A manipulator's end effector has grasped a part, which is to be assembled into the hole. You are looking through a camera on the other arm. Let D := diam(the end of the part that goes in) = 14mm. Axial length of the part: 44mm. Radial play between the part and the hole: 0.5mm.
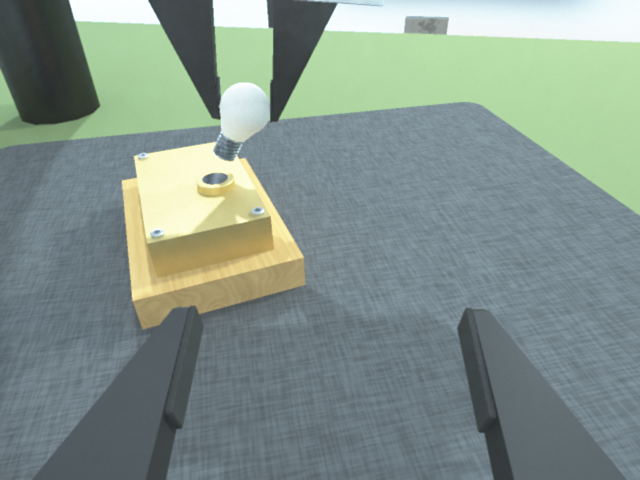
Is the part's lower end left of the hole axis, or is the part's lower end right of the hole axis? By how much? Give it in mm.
right, 6.8 mm
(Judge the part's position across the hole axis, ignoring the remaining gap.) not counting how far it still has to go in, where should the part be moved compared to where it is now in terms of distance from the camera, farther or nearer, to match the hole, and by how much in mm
nearer, 5.1 mm
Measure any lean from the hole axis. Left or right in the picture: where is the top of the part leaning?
Right
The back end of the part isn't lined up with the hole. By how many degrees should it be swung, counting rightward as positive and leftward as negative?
-30°
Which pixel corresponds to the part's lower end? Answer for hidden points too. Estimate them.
(223, 155)
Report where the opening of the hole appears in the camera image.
(215, 178)
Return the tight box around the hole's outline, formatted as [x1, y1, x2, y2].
[201, 172, 228, 184]
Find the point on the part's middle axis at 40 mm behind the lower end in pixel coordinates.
(252, 93)
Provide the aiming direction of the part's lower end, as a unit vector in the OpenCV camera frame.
[-0.49, 0.73, 0.48]
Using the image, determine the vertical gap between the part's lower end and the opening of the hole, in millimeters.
11.3 mm
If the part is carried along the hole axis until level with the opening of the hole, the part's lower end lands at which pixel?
(226, 172)
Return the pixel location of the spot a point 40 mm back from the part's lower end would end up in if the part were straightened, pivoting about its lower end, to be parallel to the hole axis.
(212, 84)
